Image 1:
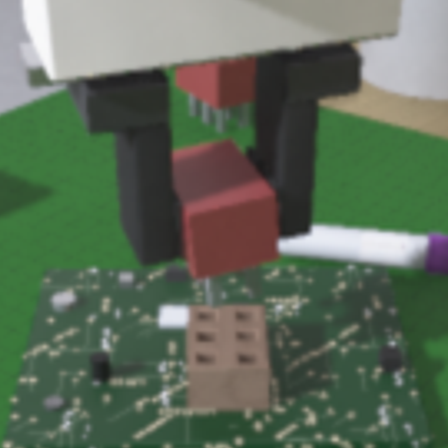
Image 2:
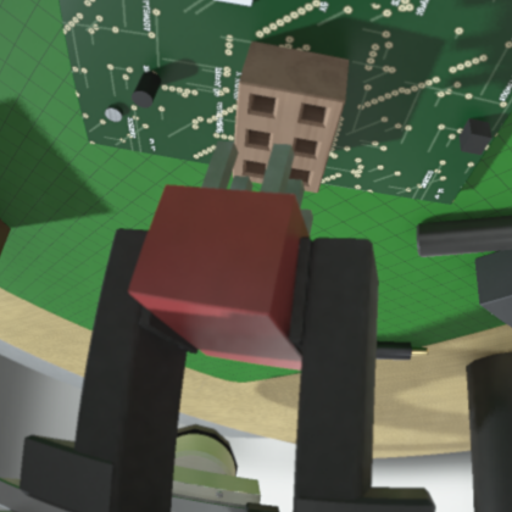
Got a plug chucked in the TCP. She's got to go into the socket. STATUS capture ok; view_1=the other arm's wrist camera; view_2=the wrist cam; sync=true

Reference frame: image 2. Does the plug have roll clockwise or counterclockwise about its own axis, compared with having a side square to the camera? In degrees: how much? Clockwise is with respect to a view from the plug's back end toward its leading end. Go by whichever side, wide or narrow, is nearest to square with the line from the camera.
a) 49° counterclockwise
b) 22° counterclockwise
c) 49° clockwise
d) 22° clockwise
b
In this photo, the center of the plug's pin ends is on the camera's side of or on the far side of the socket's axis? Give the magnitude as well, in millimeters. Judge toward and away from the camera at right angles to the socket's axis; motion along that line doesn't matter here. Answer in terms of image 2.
6 mm to the camera's side
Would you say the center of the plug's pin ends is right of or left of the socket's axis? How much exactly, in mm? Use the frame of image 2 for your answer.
1 mm left
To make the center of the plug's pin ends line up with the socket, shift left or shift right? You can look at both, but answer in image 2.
right
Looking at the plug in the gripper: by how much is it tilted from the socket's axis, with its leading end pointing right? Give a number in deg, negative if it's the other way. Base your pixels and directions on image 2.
5
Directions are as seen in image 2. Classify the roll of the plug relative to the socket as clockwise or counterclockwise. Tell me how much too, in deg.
18° counterclockwise
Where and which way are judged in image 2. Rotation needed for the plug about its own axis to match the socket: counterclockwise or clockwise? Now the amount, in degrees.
18° clockwise
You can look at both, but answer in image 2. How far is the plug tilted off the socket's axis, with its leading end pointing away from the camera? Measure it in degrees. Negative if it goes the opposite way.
-4
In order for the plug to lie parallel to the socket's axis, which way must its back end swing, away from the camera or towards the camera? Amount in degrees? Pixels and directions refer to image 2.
4° towards
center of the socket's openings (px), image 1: (227,334)
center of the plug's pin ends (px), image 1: (222,278)
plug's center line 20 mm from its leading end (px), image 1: (216,221)
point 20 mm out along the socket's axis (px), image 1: (227,277)
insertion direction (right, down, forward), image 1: [-0.02, 0.84, 0.54]
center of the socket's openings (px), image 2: (282,144)
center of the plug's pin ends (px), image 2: (269,182)
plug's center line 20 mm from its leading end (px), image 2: (247,265)
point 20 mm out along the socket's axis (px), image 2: (270,211)
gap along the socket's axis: 16 mm
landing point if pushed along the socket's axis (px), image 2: (279,127)
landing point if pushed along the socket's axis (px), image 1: (222,324)
